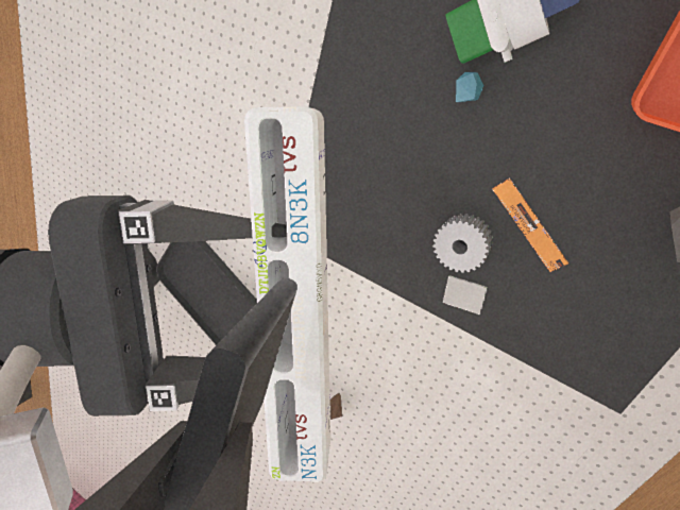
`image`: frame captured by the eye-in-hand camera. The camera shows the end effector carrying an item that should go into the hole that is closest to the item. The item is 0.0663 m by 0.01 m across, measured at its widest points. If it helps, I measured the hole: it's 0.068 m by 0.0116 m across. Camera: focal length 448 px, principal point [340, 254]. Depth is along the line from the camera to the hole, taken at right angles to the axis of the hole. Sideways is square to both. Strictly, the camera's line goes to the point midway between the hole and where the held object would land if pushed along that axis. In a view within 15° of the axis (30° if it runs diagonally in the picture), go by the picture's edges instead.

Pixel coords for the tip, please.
[270, 343]

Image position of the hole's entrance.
[280, 318]

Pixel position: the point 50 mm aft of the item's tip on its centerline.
[246, 384]

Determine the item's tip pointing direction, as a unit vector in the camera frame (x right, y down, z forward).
[0.02, -0.10, 0.99]

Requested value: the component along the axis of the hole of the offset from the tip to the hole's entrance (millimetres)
34.3 mm

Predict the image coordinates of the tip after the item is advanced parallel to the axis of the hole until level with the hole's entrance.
[282, 314]

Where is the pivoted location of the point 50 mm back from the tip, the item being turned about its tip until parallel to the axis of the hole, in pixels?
[242, 406]

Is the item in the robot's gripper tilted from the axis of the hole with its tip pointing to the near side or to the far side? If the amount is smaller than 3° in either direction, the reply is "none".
Far side

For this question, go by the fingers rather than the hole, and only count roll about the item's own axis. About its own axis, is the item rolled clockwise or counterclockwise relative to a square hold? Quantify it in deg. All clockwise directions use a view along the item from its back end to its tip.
Clockwise, 17°

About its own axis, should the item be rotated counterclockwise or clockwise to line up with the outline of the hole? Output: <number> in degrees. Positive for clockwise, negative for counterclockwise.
-17

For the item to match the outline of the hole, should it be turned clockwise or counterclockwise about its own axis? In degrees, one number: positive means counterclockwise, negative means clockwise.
17

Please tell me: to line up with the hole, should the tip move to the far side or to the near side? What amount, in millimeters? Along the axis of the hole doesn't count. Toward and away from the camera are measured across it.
Far side, 3.1 mm

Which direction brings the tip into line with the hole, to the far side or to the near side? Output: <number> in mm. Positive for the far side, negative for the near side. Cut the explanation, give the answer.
3.1

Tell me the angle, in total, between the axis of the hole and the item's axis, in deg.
11°

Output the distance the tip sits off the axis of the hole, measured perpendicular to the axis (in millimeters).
3.1 mm
